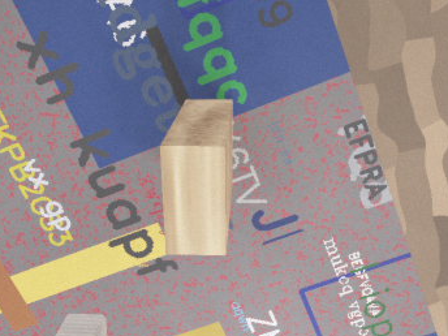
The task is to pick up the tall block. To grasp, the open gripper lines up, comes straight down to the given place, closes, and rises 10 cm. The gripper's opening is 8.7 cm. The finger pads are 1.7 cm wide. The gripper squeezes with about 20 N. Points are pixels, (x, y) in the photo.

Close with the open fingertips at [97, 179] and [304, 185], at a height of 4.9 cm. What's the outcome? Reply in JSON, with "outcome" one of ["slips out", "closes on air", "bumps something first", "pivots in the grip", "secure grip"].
{"outcome": "secure grip"}
